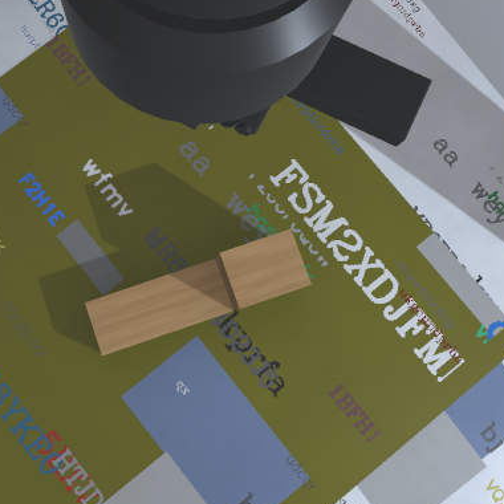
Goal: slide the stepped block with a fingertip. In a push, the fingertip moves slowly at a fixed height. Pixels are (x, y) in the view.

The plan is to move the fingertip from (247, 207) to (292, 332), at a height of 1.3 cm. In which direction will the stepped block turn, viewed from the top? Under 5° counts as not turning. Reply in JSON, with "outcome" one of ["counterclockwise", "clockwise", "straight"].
{"outcome": "clockwise"}
